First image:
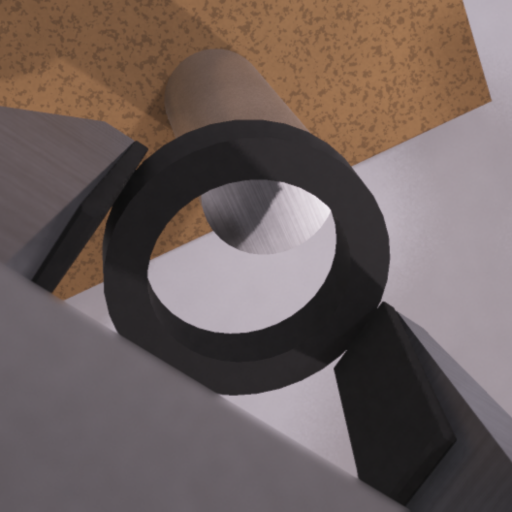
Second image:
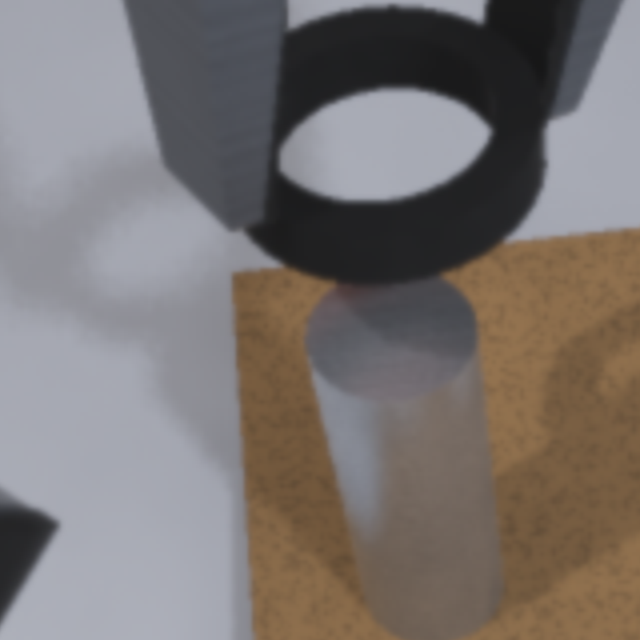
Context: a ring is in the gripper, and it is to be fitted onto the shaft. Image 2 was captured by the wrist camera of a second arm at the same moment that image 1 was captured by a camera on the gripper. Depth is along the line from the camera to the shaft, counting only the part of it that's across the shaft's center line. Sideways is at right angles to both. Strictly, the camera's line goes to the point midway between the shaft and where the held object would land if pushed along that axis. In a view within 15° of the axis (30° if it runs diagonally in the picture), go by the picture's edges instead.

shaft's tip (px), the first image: (269, 192)
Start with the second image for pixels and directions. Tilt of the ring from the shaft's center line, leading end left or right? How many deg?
right, 1°
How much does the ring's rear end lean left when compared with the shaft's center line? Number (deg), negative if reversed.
1
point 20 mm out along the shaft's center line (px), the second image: (372, 215)
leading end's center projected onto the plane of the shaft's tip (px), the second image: (404, 285)
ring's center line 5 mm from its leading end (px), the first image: (247, 266)
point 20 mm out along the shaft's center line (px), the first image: (299, 241)
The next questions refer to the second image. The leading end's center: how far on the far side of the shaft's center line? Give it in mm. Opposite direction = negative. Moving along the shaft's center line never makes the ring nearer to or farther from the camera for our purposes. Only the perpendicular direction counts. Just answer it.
7.8
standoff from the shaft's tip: 19.5 mm
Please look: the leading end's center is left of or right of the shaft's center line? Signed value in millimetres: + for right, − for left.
2.7
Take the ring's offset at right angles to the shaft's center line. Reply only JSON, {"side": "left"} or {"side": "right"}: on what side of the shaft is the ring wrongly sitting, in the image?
{"side": "right"}
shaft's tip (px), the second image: (391, 332)
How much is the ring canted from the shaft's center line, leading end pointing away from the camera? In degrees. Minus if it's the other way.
-2
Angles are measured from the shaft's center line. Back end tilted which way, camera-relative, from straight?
Away from the camera.
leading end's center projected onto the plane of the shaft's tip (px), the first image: (220, 200)
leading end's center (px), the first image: (242, 249)
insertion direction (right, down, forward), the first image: [-0.22, -0.39, 0.90]
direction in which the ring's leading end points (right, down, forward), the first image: [-0.21, -0.42, 0.89]
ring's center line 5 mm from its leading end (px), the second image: (381, 134)
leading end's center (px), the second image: (387, 168)
